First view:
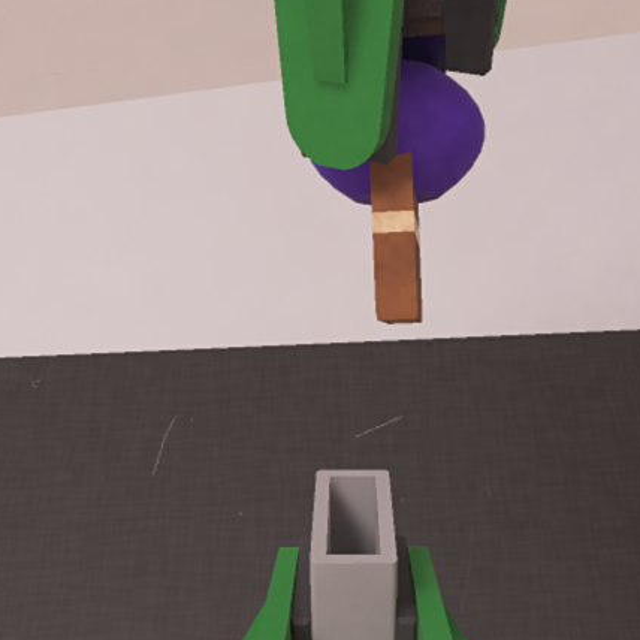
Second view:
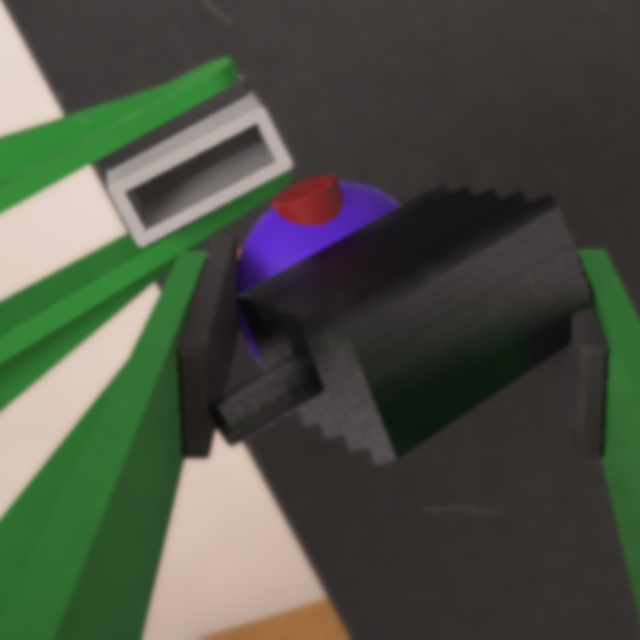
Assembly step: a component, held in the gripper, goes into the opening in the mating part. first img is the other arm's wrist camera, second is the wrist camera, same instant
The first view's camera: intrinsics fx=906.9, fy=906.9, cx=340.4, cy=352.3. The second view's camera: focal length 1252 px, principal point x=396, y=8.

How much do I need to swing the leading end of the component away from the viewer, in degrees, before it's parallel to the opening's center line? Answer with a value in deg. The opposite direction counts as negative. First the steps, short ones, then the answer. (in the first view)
If it were straight, the component would be seen about 73° from end-on
It's seen about 92° from end-on
Its rear end leans 92 - 73 = 19° away from the viewer, so its leading end points toward the viewer
Answer: 19
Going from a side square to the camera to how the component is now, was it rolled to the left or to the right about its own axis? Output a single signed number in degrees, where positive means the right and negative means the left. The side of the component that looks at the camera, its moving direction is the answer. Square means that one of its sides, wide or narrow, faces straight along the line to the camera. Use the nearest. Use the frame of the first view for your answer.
-3
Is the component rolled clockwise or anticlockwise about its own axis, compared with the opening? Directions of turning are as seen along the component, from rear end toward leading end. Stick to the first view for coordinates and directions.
clockwise
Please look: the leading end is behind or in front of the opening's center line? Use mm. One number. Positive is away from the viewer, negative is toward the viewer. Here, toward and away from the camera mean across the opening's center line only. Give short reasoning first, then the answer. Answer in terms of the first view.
The first view: leading end at x=401, y=321, opening at x=352, y=512
The second view: leading end at x=253, y=261, opening at x=201, y=176
Let g be the gap along the axis, d the offset away from the first view's camera, and s the offset to the right in the first view
s ≈ 5.1 mm
In the first view it looks 19.2 mm out along the axis: 0.88 g + 0.48 d - 0.01 s = 19.2
In the second view it looks 2.1 mm across the axis (right is positive): 0.99 d + 0.11 s = 2.1
Solving: g = 21.0 mm, d = 1.6 mm
Answer: 1.6
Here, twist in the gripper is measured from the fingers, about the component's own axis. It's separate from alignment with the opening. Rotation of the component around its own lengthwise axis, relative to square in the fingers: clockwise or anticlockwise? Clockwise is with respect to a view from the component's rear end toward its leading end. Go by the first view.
anticlockwise
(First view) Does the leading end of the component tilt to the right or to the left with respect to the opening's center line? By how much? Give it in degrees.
2 degrees right
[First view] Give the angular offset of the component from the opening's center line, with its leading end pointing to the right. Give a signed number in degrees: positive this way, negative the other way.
2
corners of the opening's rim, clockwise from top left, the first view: x=329, y=476, x=375, y=475, x=380, y=554, x=326, y=555
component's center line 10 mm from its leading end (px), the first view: x=397, y=224
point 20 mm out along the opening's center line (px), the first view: x=351, y=337
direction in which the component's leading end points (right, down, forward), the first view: [0.04, 1.00, 0.00]
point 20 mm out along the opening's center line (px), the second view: x=217, y=222
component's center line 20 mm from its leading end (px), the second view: x=339, y=286
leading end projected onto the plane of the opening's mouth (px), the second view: x=231, y=207
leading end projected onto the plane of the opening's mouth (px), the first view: x=399, y=505
